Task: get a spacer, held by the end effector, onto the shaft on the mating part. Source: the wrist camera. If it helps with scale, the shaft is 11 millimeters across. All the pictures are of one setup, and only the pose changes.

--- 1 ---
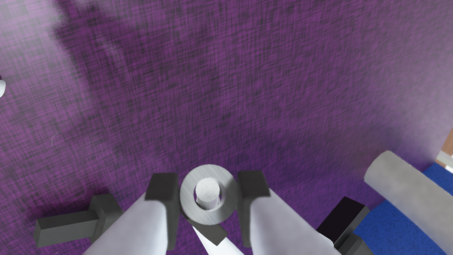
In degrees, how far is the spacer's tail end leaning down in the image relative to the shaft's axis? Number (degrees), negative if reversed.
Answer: 8
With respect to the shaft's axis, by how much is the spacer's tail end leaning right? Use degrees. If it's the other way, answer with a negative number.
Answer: 11
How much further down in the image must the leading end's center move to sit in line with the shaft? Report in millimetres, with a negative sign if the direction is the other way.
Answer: -7
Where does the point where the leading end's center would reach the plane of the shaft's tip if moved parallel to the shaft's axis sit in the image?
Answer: [207, 204]

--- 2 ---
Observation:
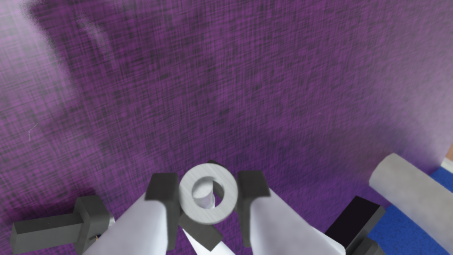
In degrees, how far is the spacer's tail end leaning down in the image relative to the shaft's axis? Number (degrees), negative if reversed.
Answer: 0
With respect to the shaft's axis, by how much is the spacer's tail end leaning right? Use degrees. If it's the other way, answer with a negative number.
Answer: -1
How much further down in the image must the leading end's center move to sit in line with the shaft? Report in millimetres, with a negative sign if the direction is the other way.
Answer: -5
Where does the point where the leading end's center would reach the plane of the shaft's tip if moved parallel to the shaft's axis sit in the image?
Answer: [208, 195]

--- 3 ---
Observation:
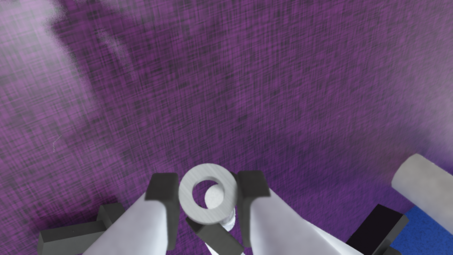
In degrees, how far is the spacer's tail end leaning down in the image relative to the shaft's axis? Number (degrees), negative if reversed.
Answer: 0
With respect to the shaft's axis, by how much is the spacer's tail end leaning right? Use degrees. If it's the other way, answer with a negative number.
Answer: 5
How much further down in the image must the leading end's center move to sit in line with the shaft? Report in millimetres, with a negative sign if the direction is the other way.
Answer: 0
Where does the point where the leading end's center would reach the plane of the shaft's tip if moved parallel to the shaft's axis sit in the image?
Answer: [208, 197]

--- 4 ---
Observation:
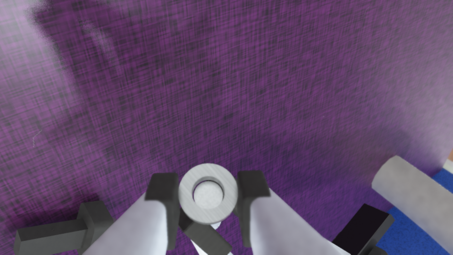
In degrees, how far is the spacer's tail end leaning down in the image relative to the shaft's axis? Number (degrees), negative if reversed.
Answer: 0
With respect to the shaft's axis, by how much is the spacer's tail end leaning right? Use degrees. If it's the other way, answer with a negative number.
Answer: 0
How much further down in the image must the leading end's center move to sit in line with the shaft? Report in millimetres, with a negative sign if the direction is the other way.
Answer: 0
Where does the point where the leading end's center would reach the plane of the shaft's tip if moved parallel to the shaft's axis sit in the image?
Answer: [208, 195]

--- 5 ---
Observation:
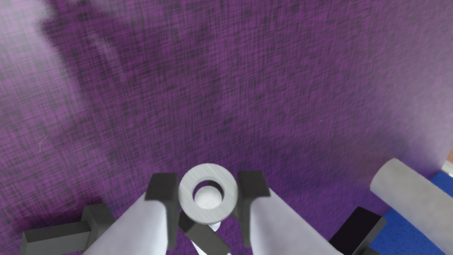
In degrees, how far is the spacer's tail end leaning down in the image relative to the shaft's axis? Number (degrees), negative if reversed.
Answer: 0
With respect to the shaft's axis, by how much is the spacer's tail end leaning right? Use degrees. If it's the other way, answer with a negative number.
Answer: 0
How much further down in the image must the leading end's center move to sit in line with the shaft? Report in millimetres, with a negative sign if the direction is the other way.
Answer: 0
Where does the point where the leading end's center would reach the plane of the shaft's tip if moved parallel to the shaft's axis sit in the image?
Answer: [208, 199]

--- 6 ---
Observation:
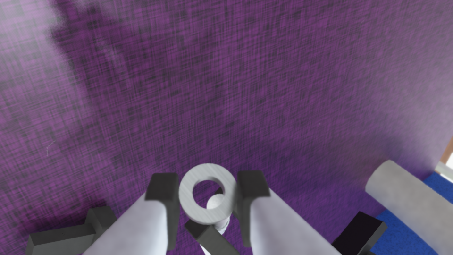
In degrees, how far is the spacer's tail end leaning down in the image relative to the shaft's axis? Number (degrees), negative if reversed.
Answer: 0
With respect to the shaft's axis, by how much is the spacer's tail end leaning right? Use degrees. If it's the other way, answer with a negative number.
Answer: 3
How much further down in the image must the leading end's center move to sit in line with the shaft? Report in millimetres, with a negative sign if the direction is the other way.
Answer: 2
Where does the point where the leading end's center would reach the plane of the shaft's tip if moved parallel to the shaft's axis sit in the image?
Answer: [207, 202]

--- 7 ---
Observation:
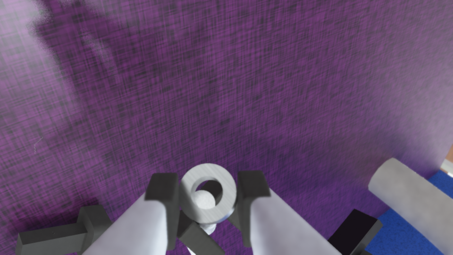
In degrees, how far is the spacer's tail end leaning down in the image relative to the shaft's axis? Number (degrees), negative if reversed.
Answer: 0
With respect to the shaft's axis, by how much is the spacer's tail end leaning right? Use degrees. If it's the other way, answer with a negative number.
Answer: -10
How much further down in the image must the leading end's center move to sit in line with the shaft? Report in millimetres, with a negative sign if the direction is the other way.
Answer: 2
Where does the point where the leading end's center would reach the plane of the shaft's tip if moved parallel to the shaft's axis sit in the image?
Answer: [209, 199]
